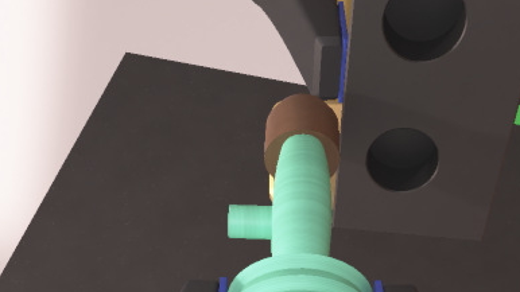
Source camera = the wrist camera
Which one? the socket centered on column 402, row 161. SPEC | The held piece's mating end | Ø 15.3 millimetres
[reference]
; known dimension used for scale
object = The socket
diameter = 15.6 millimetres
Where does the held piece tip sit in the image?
[302, 117]

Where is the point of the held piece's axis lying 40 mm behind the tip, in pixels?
[300, 261]

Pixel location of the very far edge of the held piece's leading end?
[301, 140]

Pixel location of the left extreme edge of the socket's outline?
[366, 158]

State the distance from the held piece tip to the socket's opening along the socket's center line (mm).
1.5 mm

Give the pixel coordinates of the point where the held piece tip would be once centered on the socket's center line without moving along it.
[402, 165]

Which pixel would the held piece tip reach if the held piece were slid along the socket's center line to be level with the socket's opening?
[303, 114]

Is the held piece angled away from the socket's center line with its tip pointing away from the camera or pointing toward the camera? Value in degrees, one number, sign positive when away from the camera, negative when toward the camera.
-11

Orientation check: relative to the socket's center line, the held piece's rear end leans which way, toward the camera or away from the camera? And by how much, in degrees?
Away, 11°

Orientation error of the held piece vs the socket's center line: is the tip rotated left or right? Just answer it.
Left

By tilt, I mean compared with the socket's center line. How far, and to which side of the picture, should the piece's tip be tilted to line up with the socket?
6° to the right

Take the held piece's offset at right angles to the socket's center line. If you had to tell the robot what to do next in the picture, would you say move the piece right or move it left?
I'd say move it right.

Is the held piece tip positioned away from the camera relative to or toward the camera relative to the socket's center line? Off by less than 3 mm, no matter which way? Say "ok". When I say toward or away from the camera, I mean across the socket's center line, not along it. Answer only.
Toward

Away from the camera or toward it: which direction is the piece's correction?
Away from the camera.
